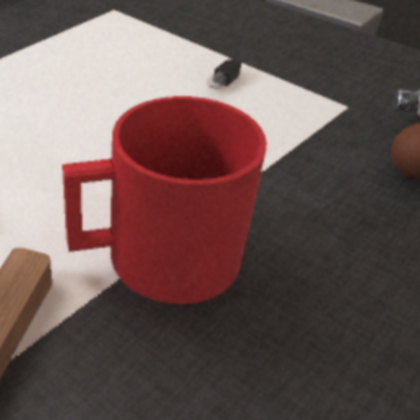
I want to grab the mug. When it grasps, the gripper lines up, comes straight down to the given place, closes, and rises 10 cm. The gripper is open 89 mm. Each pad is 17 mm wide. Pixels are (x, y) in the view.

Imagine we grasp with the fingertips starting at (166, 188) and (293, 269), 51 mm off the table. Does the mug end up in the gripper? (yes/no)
yes
